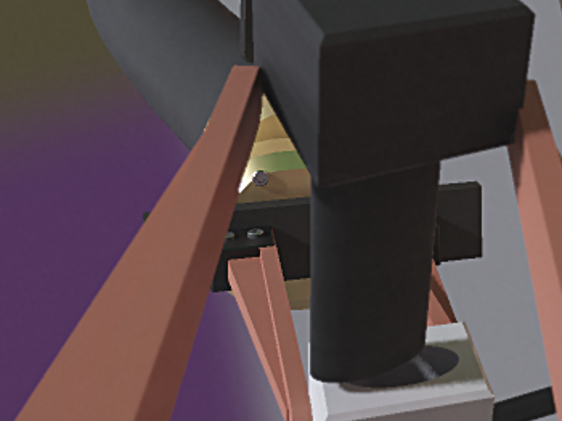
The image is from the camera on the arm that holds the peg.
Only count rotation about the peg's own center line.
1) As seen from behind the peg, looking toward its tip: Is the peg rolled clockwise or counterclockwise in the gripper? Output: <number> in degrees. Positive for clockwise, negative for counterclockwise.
-24
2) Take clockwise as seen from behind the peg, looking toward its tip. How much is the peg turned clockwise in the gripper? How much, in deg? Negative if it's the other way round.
-24
